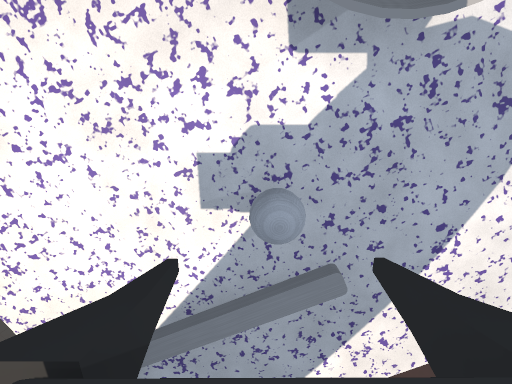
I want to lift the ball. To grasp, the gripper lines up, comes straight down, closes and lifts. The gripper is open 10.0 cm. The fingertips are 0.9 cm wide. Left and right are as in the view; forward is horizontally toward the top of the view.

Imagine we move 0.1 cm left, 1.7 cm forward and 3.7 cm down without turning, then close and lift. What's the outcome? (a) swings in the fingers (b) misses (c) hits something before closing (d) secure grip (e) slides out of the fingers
d

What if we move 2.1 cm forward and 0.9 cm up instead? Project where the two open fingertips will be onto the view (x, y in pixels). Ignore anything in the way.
(167, 235) and (389, 234)

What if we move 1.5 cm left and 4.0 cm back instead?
(157, 327) and (335, 326)

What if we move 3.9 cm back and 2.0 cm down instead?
(193, 300) and (349, 299)

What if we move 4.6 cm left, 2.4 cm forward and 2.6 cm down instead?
(111, 204) and (279, 203)
